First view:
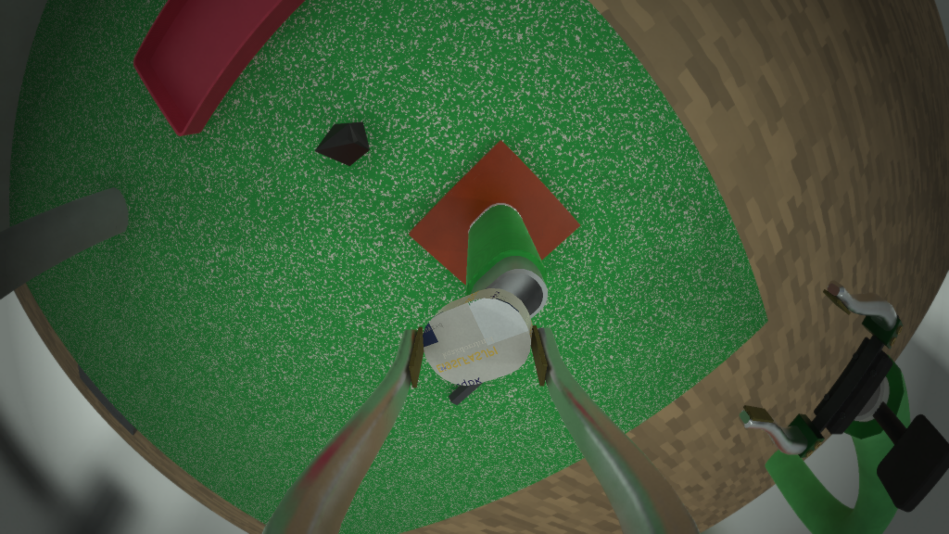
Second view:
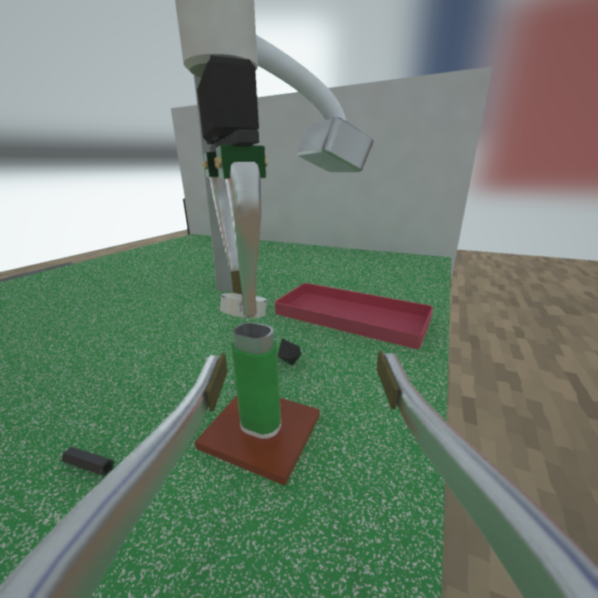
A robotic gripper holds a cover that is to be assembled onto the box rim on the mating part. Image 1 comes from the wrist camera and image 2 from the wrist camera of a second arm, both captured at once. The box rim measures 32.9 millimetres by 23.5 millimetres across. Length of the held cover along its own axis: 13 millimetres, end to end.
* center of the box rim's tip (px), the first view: (509, 303)
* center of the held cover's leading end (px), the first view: (481, 330)
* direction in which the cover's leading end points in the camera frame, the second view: [-0.10, 0.99, 0.13]
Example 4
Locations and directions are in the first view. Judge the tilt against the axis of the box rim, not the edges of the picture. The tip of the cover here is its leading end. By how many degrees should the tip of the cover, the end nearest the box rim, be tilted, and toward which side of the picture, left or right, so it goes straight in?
10° to the left
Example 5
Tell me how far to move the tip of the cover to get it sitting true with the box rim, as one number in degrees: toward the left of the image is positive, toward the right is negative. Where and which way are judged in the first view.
10°
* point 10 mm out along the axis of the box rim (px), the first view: (511, 317)
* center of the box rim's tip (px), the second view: (253, 330)
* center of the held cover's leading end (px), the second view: (242, 312)
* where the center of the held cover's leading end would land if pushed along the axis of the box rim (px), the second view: (243, 325)
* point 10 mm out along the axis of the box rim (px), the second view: (252, 319)
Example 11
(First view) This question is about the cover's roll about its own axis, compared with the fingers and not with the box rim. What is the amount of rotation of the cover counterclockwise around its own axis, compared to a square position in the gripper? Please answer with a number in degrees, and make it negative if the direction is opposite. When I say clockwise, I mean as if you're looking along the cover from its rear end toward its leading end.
24
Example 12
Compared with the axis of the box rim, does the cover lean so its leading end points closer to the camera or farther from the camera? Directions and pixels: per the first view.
farther
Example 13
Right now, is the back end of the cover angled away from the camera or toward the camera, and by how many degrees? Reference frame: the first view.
Toward the camera, 13 degrees
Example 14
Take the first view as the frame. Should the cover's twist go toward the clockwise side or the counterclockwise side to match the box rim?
counterclockwise
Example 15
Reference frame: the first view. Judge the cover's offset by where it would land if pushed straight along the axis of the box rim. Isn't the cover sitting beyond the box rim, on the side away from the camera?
Yes
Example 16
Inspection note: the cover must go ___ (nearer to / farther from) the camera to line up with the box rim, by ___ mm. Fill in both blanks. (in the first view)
Nearer to, 3.7 mm
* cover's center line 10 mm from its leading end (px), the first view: (476, 341)
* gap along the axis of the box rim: 11.6 mm
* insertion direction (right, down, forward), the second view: [0.01, 0.92, 0.39]
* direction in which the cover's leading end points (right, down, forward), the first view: [0.20, -0.20, 0.96]
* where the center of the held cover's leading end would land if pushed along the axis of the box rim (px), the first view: (481, 314)
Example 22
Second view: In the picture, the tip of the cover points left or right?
left
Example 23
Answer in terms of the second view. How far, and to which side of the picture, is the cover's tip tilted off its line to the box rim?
10° to the left
